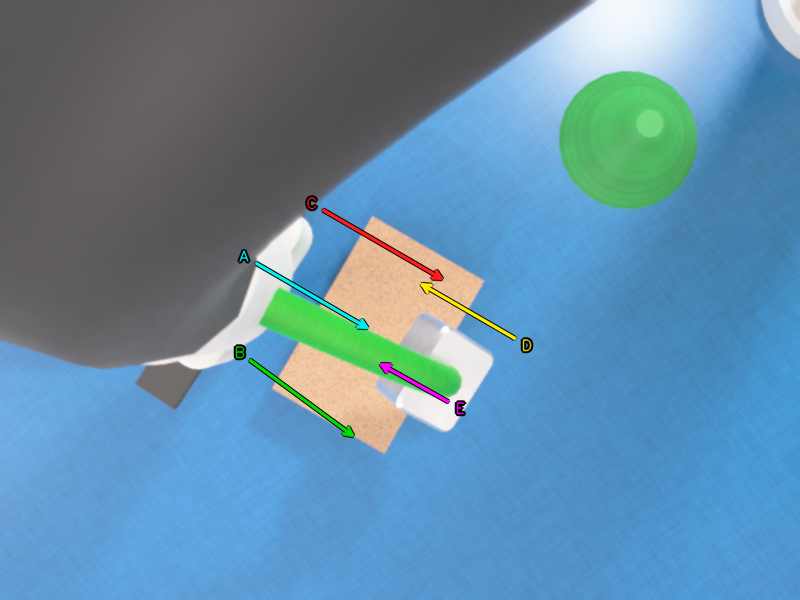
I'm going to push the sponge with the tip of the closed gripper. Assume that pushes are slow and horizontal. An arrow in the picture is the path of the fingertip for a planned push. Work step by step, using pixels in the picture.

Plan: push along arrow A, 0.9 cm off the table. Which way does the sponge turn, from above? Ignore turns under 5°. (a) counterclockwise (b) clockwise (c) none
Center of mass: (379, 333)
Path: (256, 263) to (366, 327)
Looking along the push, its line passes 0.1 cm right of the center of mass.
That leaves almost no lever to turn it.
Answer: c
